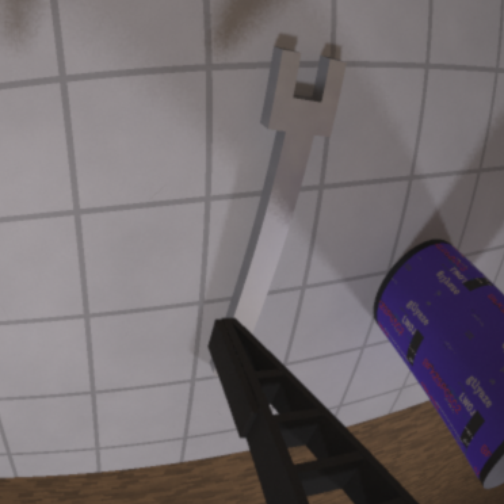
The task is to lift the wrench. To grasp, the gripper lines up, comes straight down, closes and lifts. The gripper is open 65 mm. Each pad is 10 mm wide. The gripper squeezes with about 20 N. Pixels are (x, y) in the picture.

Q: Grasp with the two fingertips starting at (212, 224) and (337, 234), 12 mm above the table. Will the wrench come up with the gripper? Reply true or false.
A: false
